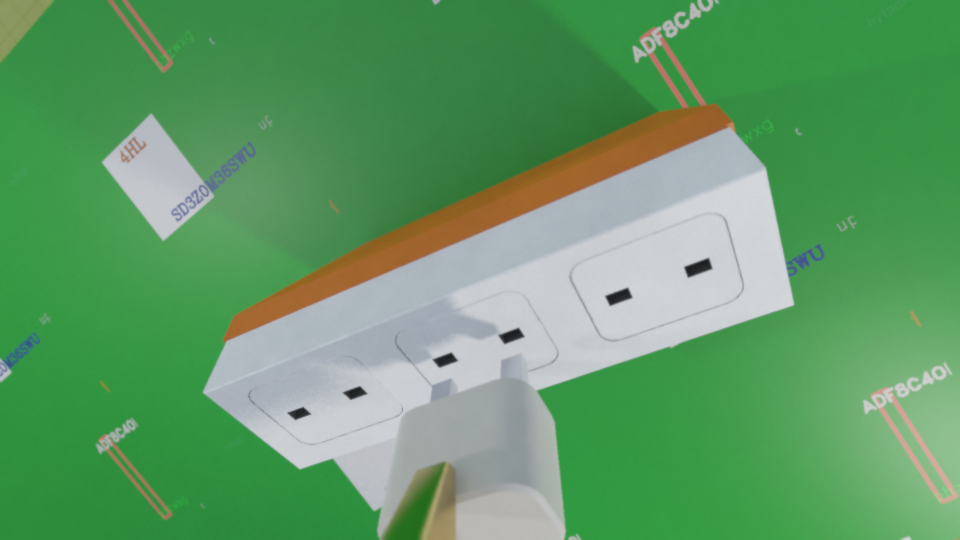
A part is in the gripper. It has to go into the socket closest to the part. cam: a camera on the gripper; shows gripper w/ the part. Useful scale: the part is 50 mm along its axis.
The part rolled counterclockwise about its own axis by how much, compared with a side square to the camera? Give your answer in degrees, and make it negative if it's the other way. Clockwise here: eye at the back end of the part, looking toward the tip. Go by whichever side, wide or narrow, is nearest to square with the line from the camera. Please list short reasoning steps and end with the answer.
Across its tip, its midline runs from [436, 388] to [524, 356]
Square to the camera, that would run from [429, 370] to [528, 375]
So it's rolled about 29° counterclockwise
=> 29

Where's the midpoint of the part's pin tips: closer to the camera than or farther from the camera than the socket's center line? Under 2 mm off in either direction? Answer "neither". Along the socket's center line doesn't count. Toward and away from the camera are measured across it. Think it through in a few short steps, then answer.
Tip at [479, 372], socket at [477, 348]
Gap along the axis ≈ 8.7 mm
Pushed straight in, it lands at [478, 350]
Its miss has a component of 2.1 px farther from the camera
Scale that way ≈ 2.34 px/mm
Offset = 2.1 / 2.34 = 0.9 mm
=> neither

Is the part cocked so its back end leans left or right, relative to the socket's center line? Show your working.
Tip at [479, 372]
30 mm back along its center line: [474, 459]
If it were straight, that would be at [481, 467]
The difference has a component of 6.5 px left
At about 4.15 px/mm, that's 6.5 / 4.15 = 1.6 mm
Its back end leans asin(1.6 / 30) = 3° that way, so its tip points right
=> left

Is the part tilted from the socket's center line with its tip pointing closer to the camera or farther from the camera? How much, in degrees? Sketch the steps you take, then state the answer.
Tip at [479, 372]
30 mm back along its center line: [474, 459]
If it were straight, that would be at [481, 467]
The difference has a component of 7.4 px closer to the camera
At about 2.36 px/mm, that's 7.4 / 2.36 = 3.1 mm
Its back end leans asin(3.1 / 30) = 6° that way, so its tip points farther from the camera
=> 6° farther

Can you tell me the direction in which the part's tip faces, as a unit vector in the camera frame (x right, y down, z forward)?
[0.04, -0.53, 0.85]

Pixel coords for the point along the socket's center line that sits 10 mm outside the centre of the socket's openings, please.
[478, 374]
